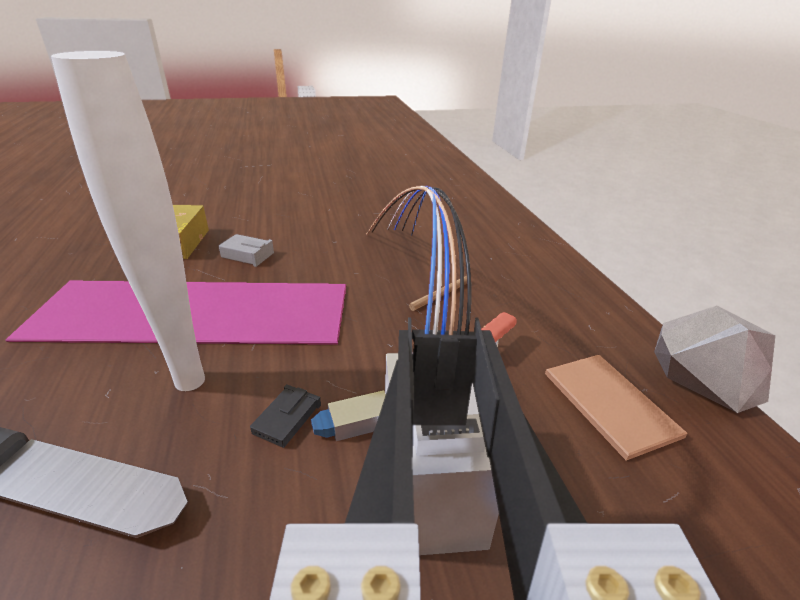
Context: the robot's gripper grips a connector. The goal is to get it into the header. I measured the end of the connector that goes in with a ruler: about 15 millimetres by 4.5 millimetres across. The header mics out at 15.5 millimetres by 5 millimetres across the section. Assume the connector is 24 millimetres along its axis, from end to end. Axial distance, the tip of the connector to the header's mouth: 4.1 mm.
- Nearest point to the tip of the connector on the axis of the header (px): (451, 416)
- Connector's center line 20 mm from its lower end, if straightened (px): (441, 363)
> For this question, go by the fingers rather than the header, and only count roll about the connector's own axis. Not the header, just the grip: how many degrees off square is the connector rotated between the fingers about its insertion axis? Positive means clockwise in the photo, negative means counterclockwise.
-8°
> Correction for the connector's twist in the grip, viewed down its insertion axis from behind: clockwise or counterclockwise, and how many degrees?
Clockwise 8°
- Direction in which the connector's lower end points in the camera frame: [-0.09, 0.95, 0.30]
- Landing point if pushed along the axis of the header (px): (434, 431)
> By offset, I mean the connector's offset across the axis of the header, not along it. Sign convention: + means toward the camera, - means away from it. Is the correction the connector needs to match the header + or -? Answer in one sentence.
The correction is -.
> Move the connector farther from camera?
Yes
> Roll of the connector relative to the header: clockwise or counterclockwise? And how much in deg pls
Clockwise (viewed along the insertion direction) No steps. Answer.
Counterclockwise, 2 deg
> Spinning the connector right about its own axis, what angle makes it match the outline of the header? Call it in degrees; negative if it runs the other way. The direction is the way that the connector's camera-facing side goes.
-2
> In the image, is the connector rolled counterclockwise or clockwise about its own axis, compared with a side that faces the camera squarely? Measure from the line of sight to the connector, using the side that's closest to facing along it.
Counterclockwise
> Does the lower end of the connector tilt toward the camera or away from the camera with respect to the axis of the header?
Toward
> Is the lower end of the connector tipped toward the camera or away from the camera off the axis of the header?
Toward
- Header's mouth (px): (449, 426)
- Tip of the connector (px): (435, 421)
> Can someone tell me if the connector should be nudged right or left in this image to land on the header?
It should be nudged right.
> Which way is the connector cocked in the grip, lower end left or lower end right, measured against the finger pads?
Left
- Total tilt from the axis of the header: 17 deg
